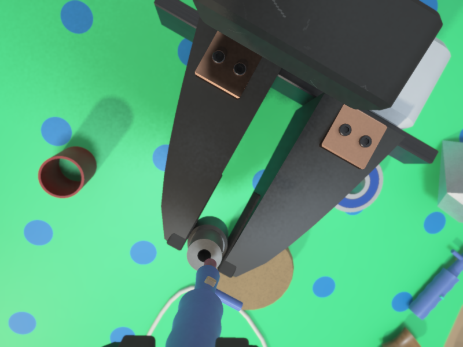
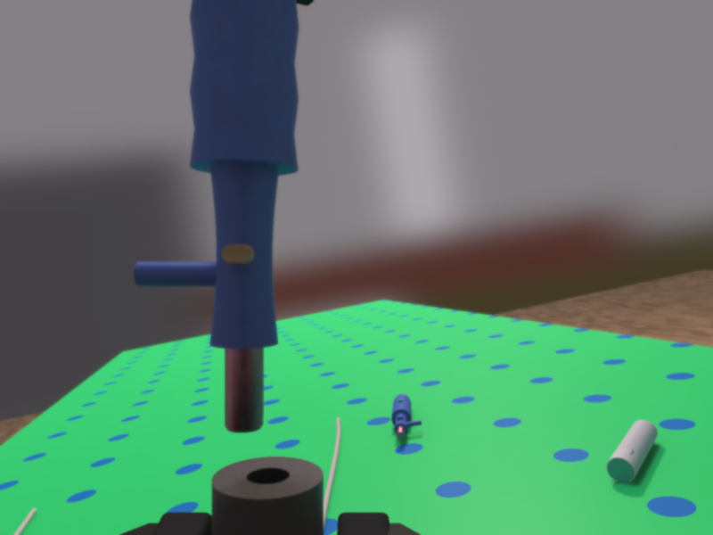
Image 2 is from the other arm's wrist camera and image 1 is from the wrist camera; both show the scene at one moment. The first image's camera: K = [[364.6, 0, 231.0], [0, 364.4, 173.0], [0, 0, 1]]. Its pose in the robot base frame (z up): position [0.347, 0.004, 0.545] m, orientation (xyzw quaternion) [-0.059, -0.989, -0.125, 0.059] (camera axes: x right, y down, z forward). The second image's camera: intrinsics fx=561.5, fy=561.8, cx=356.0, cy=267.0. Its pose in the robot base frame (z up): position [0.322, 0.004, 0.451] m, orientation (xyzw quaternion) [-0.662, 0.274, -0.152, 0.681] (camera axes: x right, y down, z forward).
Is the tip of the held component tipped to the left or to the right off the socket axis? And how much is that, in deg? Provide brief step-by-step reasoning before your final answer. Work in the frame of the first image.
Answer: Tip at (210, 263)
30 mm back along its center line: (200, 312)
If it were straight, that would be at (200, 312)
The difference has a component of 0.7 px to the left
At about 3.94 px/mm, that's 0.7 / 3.94 = 0.2 mm
Its back end leans asin(0.2 / 30) = 0° that way
So: 0 degrees

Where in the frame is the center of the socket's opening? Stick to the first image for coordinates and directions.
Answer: (204, 255)

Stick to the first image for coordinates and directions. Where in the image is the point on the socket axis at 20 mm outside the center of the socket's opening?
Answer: (197, 282)

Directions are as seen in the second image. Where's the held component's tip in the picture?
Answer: (244, 427)

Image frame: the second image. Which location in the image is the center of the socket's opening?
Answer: (268, 475)

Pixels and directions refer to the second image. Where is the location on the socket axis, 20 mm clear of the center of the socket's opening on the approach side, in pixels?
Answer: (267, 298)

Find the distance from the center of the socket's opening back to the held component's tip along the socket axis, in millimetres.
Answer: 5.7

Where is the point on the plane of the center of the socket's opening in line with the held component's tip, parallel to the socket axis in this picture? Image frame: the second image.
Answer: (244, 478)

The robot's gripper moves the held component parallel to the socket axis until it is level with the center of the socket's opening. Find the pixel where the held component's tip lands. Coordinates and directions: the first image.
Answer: (211, 257)
